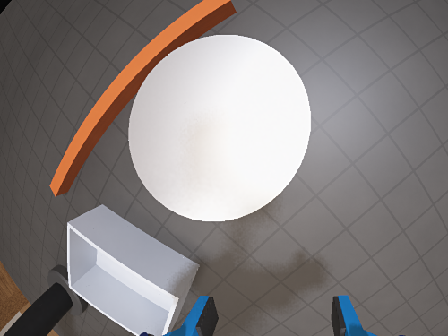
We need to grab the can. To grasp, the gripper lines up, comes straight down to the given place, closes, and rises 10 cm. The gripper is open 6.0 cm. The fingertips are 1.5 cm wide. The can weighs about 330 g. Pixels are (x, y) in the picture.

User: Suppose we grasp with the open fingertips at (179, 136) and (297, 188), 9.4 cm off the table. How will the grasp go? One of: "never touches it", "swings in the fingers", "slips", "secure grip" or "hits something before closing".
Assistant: hits something before closing
